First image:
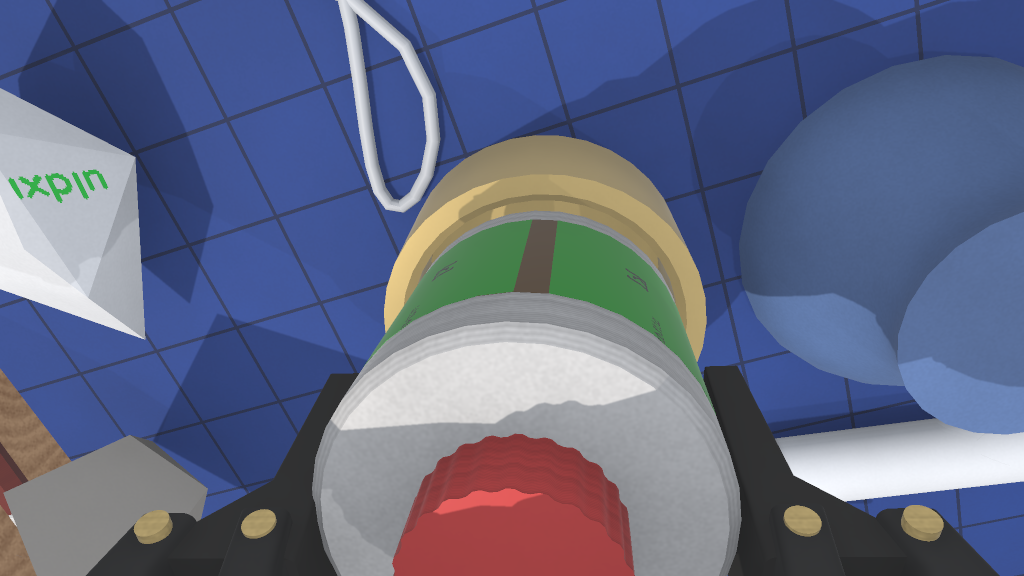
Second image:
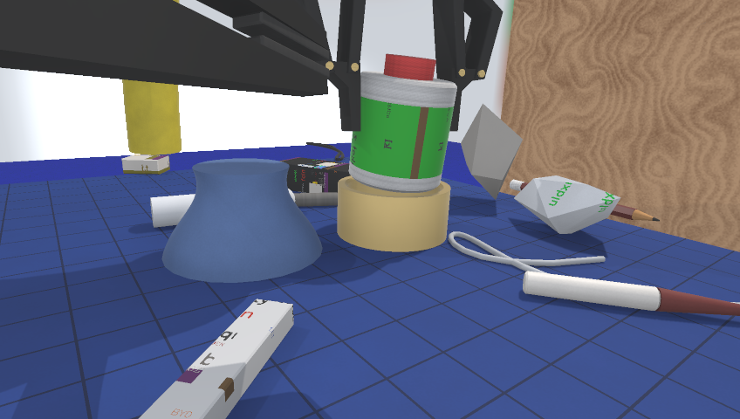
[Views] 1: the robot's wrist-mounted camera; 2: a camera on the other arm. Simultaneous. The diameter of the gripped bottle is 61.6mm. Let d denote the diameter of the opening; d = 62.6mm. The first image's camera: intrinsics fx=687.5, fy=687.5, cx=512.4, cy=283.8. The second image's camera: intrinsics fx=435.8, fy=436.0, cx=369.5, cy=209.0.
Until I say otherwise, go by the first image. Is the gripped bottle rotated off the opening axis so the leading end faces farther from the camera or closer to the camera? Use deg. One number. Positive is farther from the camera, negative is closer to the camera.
6

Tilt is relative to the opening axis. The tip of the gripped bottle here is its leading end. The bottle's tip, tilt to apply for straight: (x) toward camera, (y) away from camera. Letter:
x

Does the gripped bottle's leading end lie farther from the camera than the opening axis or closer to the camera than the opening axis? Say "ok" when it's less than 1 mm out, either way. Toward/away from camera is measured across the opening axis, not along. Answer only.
ok

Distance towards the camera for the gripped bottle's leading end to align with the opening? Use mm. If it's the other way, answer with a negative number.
0
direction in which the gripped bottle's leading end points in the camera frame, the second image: [-0.11, 0.93, 0.36]

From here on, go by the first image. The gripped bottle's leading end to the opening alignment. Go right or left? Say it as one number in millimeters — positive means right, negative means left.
0

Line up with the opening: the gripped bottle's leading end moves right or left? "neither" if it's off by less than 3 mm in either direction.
neither
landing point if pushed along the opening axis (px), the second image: (393, 183)
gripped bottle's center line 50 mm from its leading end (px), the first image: (527, 464)
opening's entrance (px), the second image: (394, 183)
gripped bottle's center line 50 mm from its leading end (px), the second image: (404, 103)
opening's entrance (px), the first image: (543, 329)
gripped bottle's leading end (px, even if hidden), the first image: (543, 339)
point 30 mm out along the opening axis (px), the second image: (396, 139)
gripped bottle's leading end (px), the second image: (394, 178)
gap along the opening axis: 4 mm

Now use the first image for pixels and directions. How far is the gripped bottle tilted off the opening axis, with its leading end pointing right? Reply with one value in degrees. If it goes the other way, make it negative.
3

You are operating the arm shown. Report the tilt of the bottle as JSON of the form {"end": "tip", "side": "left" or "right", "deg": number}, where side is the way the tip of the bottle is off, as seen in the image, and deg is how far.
{"end": "tip", "side": "right", "deg": 3}
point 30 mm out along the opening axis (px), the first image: (542, 405)
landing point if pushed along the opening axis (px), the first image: (543, 331)
